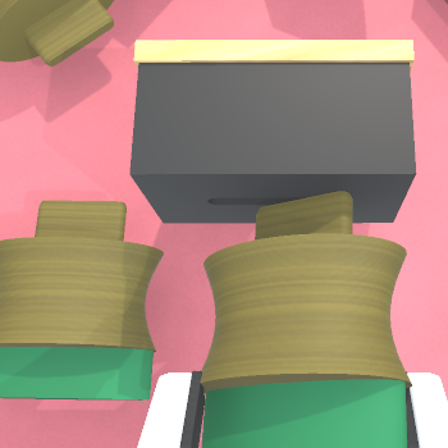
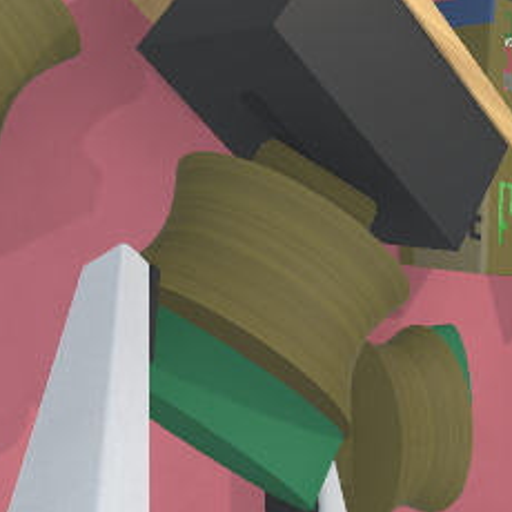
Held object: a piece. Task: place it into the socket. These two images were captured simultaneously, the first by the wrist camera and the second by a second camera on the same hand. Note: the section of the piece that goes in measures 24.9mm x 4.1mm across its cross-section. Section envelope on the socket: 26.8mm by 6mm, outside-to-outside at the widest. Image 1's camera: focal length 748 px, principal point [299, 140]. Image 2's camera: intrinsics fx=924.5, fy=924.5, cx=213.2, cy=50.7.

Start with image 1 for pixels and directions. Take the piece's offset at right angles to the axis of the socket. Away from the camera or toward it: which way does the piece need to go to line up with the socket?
away
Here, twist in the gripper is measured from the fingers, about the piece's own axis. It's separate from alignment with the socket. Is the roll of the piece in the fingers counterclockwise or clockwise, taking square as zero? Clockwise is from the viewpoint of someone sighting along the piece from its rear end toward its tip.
Counterclockwise
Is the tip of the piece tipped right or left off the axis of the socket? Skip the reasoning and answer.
Right
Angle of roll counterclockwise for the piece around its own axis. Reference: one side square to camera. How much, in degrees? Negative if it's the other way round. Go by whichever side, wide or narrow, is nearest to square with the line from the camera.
+32
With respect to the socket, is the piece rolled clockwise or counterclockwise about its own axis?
Counterclockwise
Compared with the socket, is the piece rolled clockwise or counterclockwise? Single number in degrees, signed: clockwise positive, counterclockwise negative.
-32
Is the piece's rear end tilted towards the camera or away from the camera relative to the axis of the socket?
Towards
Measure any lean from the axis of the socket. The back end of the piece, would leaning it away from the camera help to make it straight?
Yes
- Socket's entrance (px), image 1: [265, 201]
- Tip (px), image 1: [303, 202]
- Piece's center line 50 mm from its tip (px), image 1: [297, 437]
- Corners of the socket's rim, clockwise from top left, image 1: [206, 198], [322, 197], [321, 204], [209, 205]
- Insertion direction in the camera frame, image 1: [0.00, -0.94, 0.35]
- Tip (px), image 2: [321, 173]
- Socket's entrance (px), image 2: [284, 138]
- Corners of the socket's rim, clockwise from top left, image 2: [233, 91], [253, 89], [334, 183], [312, 182]
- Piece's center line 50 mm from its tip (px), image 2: [193, 410]
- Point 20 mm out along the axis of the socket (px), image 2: [231, 222]
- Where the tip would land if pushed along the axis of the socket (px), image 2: [324, 168]
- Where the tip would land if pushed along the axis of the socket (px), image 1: [303, 196]
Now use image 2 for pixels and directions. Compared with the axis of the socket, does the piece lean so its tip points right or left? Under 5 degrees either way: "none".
none
